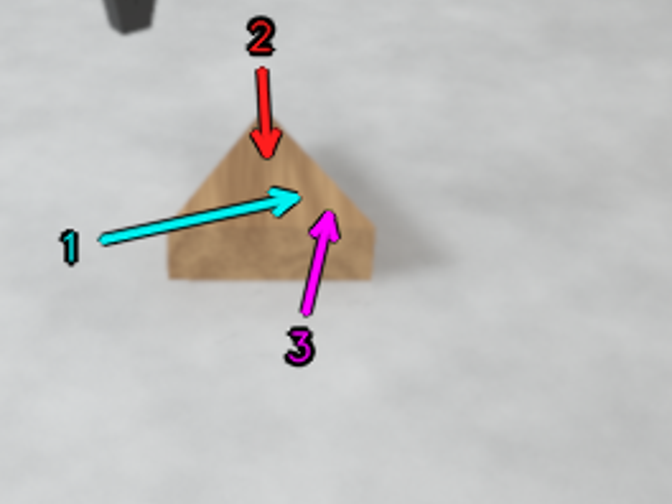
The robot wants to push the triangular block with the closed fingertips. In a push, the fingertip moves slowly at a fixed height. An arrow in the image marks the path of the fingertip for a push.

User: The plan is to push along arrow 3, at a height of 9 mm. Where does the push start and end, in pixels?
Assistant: From [306, 311] to [328, 215]

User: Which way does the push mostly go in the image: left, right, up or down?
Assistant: up

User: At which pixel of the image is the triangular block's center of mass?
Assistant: [267, 209]

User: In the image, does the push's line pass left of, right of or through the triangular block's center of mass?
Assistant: Right of it

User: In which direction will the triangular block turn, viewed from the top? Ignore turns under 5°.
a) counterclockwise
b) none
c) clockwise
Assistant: a
